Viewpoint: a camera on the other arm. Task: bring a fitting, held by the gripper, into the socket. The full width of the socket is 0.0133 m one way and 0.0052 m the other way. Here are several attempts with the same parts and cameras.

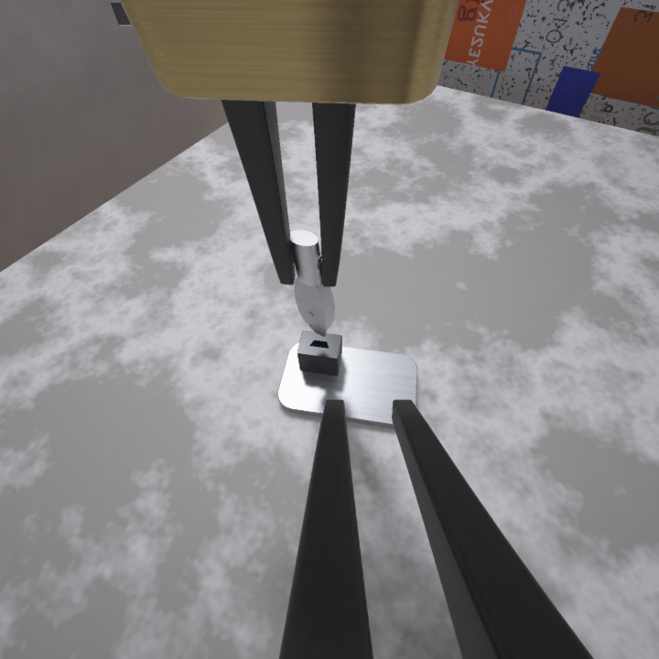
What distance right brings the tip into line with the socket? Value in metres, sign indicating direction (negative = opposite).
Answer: -0.0011

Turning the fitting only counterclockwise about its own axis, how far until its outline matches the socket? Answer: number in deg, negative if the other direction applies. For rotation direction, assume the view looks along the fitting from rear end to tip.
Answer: 25

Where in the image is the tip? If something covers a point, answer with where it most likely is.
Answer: (320, 333)

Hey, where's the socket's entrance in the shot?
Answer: (319, 343)

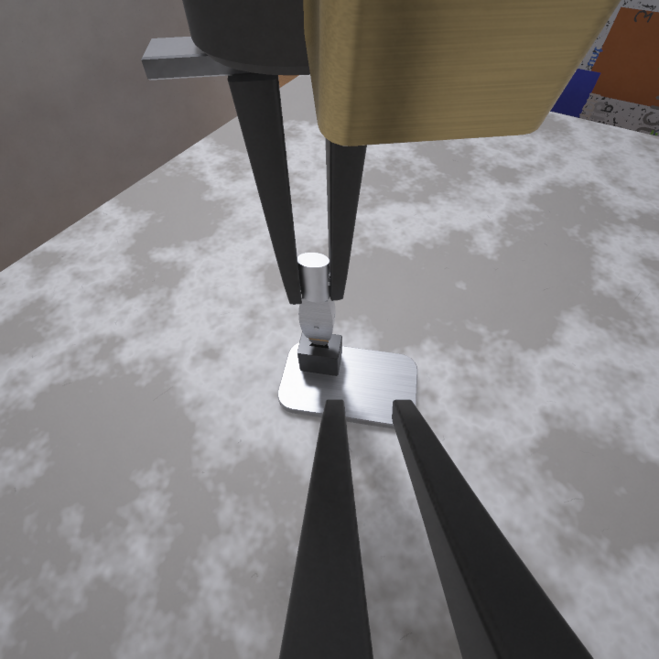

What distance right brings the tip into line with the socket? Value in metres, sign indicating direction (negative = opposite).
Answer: 0.0000

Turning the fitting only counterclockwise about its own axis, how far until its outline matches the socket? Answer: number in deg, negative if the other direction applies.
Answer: 0

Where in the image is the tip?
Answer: (319, 343)

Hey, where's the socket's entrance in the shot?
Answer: (319, 343)

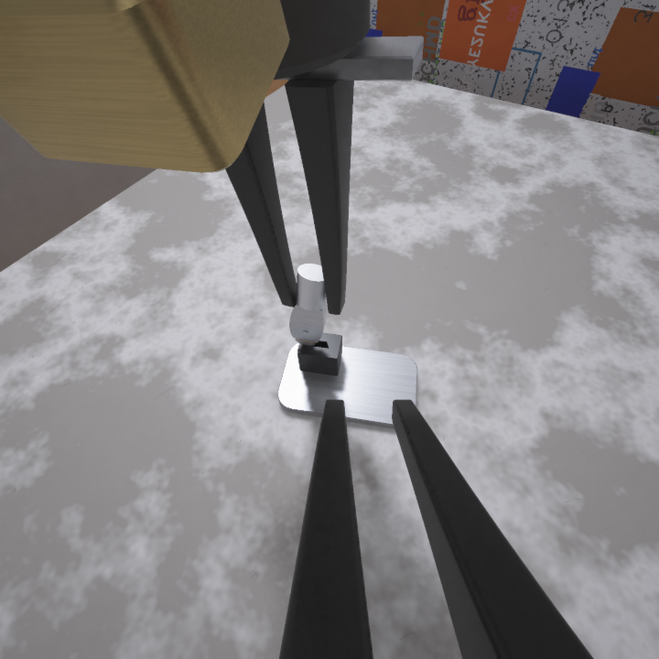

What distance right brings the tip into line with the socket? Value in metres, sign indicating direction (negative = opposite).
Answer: 0.0093

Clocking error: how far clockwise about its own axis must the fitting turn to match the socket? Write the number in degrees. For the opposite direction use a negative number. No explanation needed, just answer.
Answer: -1

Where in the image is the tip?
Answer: (305, 343)

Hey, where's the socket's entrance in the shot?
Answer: (319, 343)

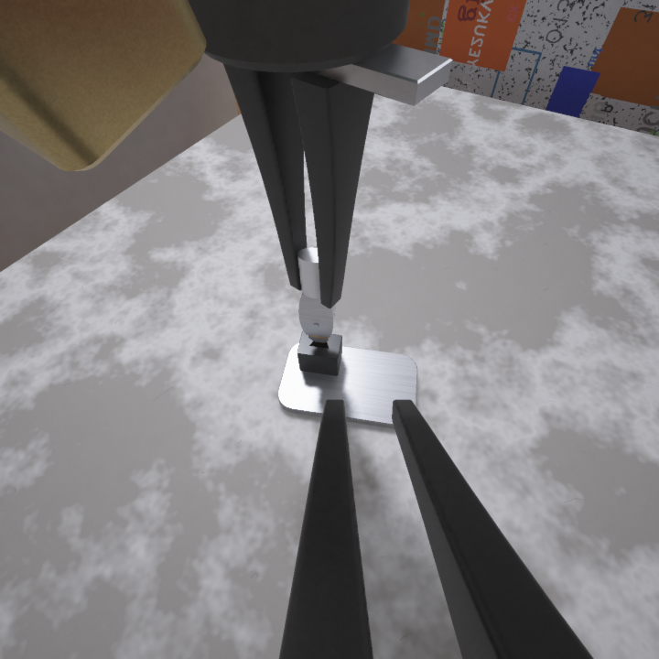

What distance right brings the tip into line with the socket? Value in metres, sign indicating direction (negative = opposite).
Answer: 0.0000

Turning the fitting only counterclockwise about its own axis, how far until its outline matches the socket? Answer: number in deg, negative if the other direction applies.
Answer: 0

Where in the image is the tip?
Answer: (319, 340)

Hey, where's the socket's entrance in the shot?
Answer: (319, 343)

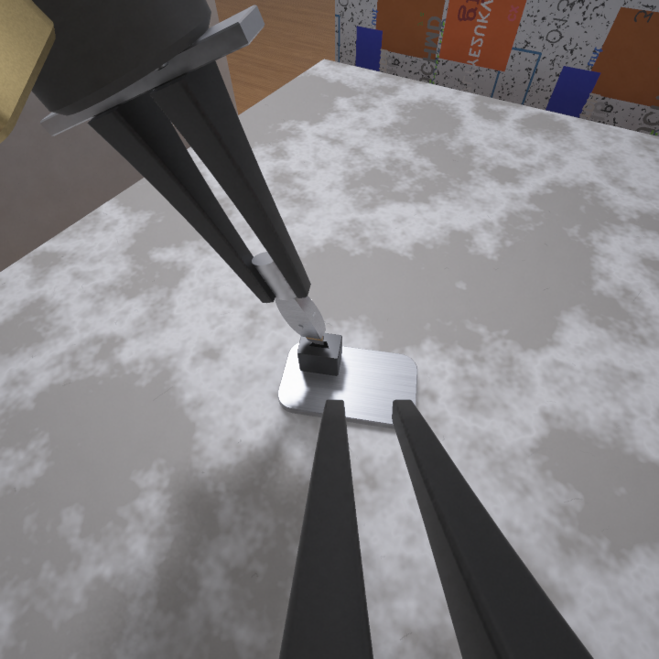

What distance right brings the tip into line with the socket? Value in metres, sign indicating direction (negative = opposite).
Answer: -0.0002

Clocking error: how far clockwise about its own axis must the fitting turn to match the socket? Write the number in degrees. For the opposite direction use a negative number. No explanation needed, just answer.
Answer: -15

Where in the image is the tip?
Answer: (319, 342)

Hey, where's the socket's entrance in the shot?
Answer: (319, 343)

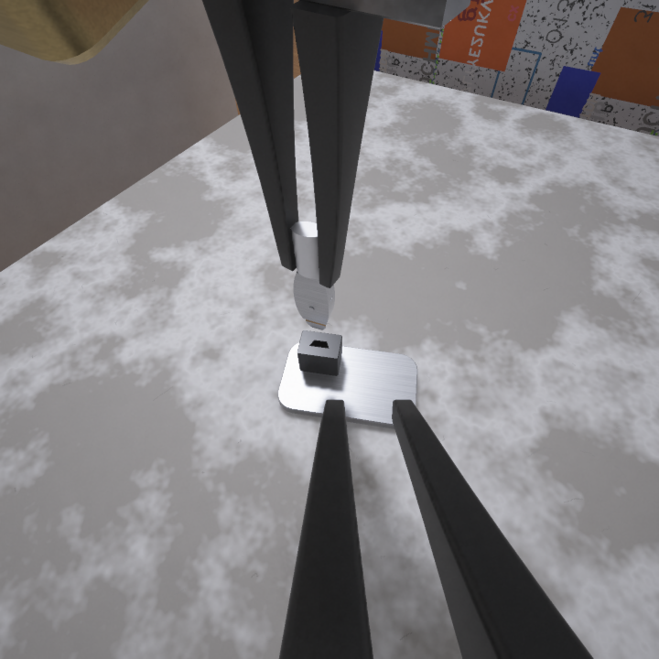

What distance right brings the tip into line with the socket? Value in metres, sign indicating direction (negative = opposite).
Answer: 0.0004

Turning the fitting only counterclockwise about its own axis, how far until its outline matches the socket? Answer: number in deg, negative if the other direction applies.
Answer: 11

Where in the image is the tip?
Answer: (317, 327)

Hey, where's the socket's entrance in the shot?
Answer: (319, 343)

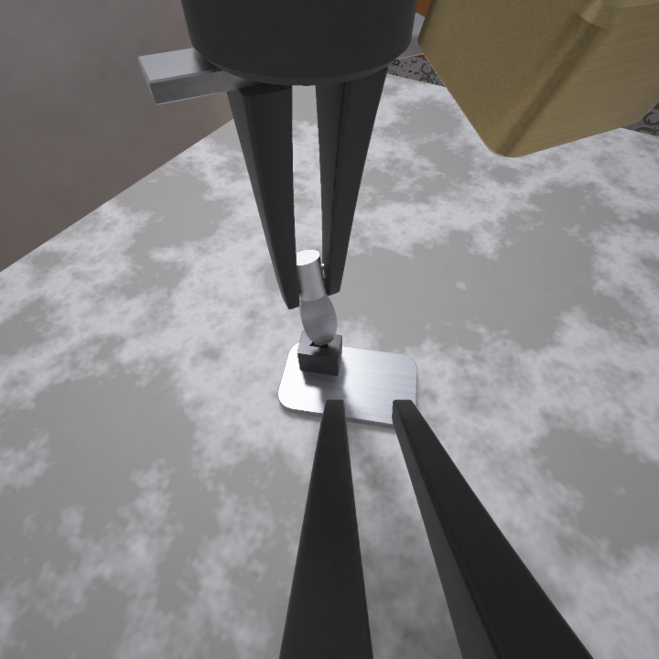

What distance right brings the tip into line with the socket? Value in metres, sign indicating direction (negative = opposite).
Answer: -0.0031

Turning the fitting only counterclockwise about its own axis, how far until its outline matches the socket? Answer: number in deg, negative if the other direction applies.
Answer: -25

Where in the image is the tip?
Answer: (324, 342)

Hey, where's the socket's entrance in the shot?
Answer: (319, 343)

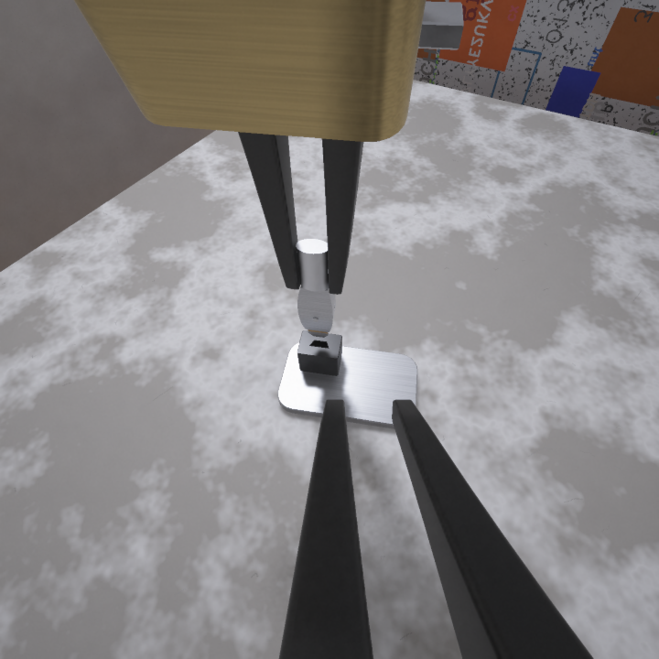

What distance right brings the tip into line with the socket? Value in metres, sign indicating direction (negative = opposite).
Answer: 0.0000

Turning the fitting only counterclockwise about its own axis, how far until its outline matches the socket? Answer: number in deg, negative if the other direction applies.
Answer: 0

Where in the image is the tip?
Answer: (319, 335)

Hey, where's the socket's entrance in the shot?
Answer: (319, 343)
